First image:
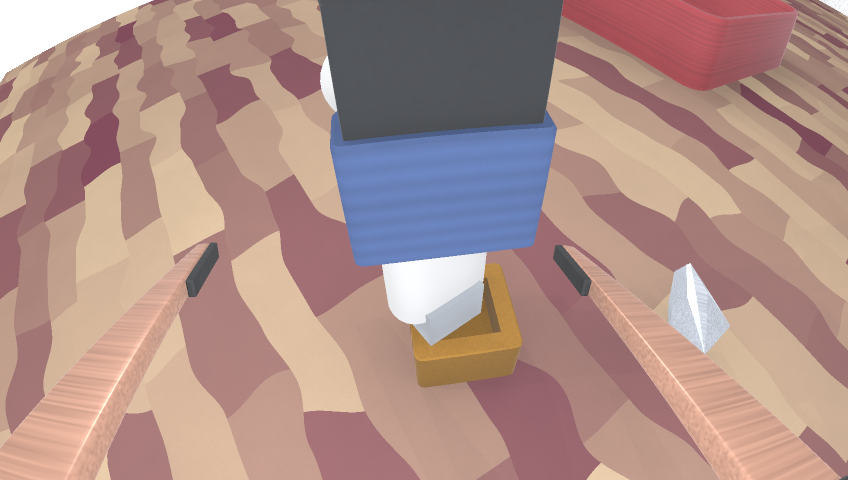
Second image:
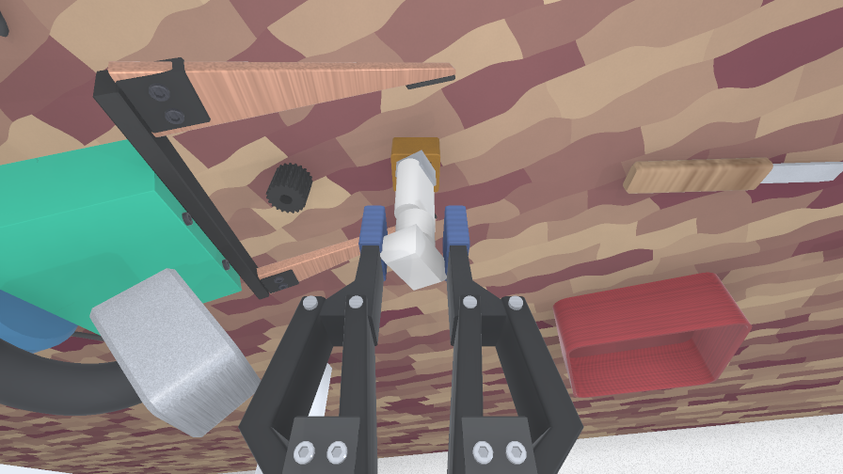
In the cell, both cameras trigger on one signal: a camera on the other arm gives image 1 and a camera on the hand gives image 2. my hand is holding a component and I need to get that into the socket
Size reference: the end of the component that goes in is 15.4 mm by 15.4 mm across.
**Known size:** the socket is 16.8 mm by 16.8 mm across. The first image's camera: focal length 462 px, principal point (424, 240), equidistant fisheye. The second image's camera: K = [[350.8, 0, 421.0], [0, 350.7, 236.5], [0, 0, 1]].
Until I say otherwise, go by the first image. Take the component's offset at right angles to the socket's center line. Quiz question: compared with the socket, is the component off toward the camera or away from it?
Toward it

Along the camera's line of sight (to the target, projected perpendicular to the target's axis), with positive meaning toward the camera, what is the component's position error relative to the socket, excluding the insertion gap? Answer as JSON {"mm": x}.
{"mm": 0.8}

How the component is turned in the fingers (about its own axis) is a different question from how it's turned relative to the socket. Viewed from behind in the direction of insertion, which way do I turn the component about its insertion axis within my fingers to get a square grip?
Clockwise

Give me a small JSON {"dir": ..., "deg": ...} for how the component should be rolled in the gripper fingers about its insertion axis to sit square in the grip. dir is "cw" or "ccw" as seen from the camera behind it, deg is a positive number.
{"dir": "cw", "deg": 29}

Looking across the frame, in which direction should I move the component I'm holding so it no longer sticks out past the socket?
To the right.

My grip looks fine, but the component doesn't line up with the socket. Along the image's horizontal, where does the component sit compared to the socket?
To the left of it.

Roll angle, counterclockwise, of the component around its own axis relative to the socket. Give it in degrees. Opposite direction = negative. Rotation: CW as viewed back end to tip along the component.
29

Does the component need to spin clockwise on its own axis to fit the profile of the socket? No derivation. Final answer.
Yes
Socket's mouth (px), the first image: (461, 307)
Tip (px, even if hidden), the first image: (437, 309)
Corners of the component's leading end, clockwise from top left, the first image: (396, 305), (442, 277), (478, 313), (431, 345)
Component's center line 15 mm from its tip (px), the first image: (436, 273)
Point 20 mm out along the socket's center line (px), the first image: (464, 257)
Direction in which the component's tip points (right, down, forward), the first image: [0.03, 0.66, 0.75]
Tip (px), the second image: (416, 165)
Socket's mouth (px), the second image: (415, 174)
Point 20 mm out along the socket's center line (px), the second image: (415, 198)
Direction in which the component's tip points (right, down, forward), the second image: [0.00, -0.75, 0.67]
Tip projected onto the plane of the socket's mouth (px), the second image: (416, 165)
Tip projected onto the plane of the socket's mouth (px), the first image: (437, 310)
